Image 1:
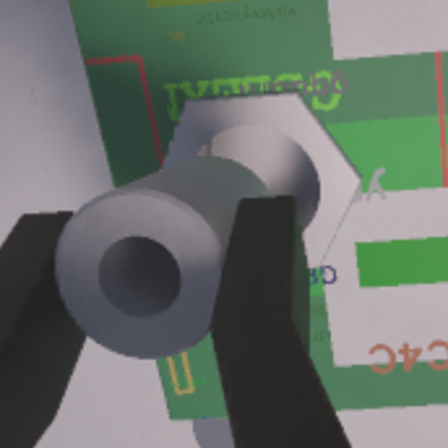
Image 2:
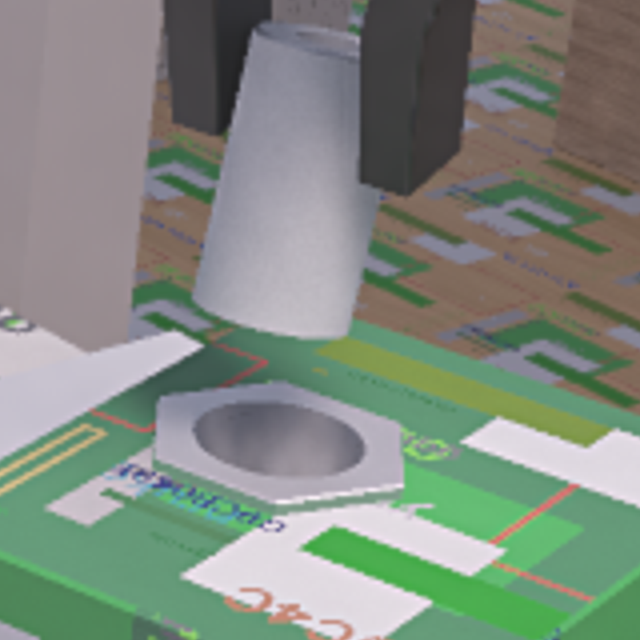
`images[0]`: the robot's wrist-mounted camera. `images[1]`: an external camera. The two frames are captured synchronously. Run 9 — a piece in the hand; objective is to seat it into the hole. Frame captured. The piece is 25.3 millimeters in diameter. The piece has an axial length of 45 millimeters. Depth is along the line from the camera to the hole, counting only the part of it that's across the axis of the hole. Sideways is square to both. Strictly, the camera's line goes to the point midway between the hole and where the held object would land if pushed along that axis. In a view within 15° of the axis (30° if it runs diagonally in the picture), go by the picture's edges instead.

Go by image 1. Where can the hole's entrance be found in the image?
[255, 188]

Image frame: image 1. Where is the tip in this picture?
[213, 221]

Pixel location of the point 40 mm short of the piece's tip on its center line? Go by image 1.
[150, 268]

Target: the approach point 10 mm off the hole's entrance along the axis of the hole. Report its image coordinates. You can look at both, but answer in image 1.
[248, 206]

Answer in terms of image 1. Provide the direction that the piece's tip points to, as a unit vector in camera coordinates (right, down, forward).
[0.04, -0.26, 0.96]

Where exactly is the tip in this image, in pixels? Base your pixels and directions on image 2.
[270, 314]

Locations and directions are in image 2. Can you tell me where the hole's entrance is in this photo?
[279, 439]

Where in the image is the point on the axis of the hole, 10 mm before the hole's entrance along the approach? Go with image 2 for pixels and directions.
[286, 383]

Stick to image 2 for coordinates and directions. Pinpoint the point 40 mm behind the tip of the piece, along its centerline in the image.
[326, 72]

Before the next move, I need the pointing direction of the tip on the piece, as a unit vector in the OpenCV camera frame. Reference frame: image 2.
[-0.18, 0.95, 0.25]

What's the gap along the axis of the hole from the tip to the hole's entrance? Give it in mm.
20.2 mm

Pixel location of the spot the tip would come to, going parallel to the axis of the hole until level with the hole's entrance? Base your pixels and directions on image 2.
[256, 427]

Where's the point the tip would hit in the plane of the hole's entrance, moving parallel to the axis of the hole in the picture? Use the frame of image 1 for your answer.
[231, 185]

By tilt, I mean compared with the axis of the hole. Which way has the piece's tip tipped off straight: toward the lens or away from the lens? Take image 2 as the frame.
Toward the lens, by 11°.

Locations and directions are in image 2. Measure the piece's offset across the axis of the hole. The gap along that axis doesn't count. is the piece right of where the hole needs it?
no

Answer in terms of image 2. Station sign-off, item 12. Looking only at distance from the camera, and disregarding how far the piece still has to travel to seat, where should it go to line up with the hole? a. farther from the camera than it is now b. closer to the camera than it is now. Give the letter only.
b

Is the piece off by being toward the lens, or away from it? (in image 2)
Away from the lens, 3.4 mm.

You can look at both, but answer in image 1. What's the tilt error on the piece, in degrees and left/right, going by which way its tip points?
7° right
